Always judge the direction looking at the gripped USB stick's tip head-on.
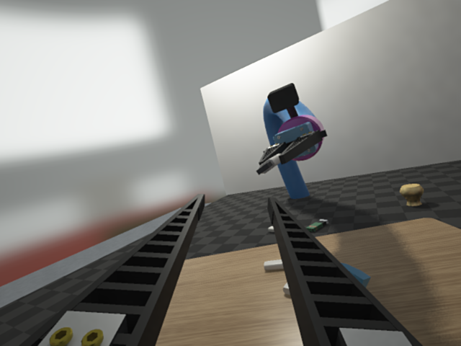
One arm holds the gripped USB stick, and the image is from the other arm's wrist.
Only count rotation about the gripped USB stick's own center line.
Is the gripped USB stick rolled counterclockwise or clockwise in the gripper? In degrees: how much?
counterclockwise, 18°
